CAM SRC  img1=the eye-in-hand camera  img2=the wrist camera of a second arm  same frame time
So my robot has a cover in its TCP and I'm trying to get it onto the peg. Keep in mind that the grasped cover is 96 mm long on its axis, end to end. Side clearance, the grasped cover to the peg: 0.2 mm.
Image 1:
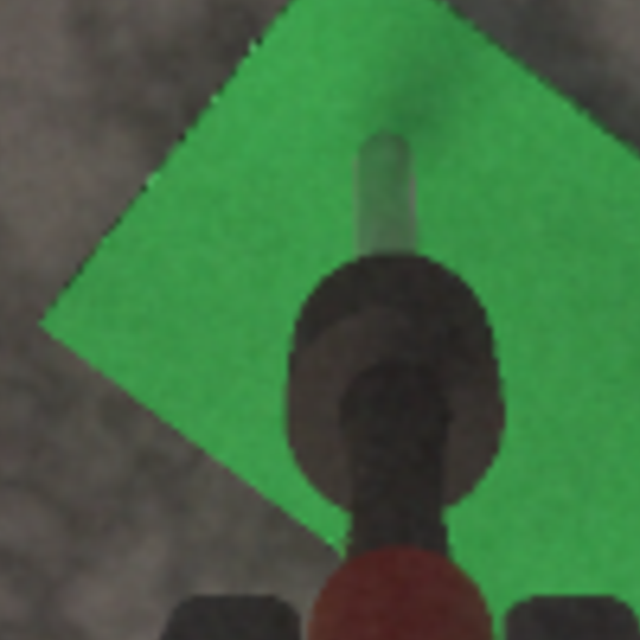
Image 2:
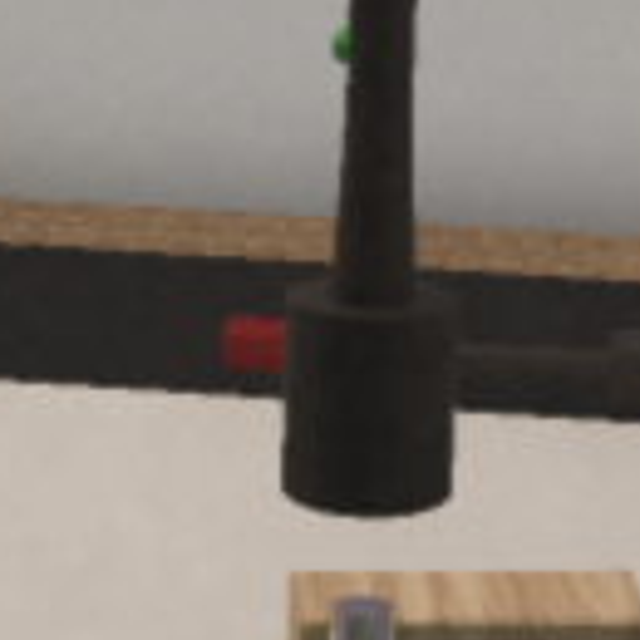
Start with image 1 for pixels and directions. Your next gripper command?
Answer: It's lined up and straight, so slide it straight on.
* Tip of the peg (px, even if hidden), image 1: (390, 316)
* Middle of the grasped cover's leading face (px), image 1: (392, 350)
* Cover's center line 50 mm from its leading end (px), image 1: (398, 558)
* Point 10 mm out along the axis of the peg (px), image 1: (391, 347)
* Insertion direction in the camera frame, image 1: [0.00, -0.12, 0.99]
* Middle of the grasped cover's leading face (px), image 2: (366, 492)
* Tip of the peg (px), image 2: (363, 606)
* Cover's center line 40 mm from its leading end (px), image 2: (381, 53)
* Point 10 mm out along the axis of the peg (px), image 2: (366, 501)
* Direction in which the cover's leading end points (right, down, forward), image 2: [-0.03, 0.97, 0.25]
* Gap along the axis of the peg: 10.9 mm
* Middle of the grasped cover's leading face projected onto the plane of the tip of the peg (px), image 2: (363, 606)
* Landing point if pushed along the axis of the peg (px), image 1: (391, 316)
